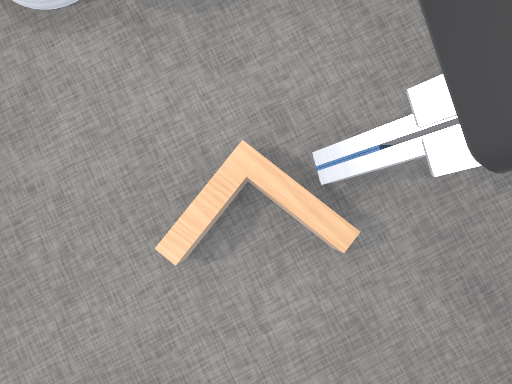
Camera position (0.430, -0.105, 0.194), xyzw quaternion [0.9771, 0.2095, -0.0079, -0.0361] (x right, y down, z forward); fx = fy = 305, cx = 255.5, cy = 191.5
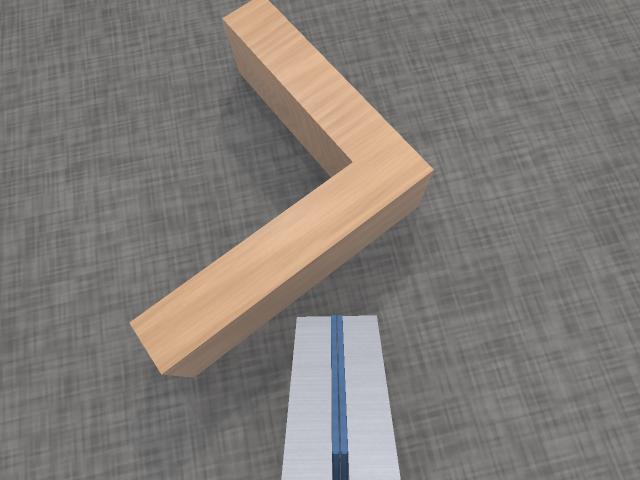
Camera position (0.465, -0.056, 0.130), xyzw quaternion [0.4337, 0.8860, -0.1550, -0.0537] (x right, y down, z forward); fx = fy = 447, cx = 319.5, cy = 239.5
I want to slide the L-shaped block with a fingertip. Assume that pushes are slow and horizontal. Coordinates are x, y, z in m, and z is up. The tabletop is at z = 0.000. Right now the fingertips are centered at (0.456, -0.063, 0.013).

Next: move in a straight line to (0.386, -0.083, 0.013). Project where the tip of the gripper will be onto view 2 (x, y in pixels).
(426, 115)

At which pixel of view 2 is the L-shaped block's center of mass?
(299, 183)

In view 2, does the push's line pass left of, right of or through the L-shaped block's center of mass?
Right of it

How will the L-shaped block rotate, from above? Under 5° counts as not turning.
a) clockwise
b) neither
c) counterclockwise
c

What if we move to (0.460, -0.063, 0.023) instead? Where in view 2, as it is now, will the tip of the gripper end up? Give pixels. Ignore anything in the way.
(326, 357)

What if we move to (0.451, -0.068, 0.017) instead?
(335, 314)

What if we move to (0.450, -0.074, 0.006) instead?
(318, 307)

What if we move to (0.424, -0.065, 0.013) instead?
(402, 245)
